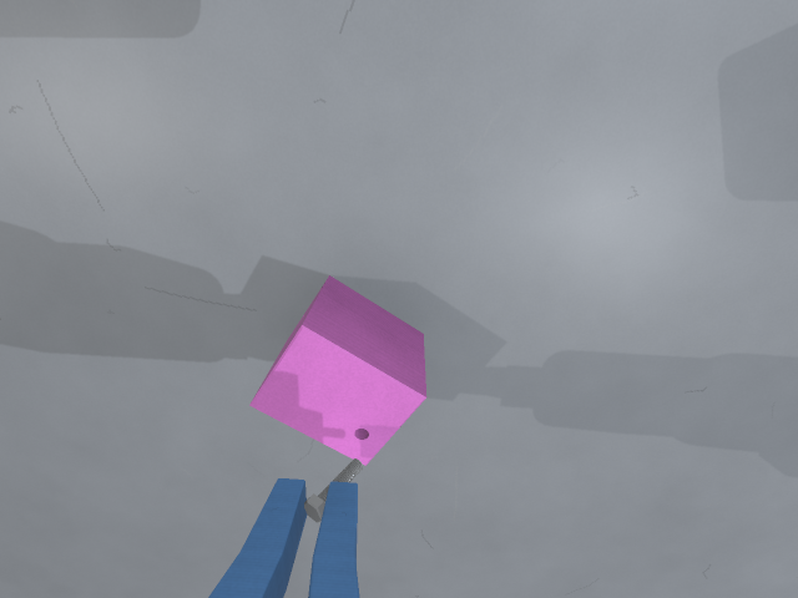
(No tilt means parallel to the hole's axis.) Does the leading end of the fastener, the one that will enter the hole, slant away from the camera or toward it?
toward
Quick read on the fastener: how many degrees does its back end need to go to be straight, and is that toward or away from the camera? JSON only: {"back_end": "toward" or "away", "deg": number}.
{"back_end": "toward", "deg": 7}
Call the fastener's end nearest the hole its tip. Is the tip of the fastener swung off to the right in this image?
Yes.
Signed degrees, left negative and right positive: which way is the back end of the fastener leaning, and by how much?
-31°
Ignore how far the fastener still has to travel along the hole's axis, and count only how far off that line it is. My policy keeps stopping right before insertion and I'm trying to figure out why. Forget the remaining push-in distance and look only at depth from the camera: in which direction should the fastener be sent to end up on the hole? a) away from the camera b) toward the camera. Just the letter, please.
b
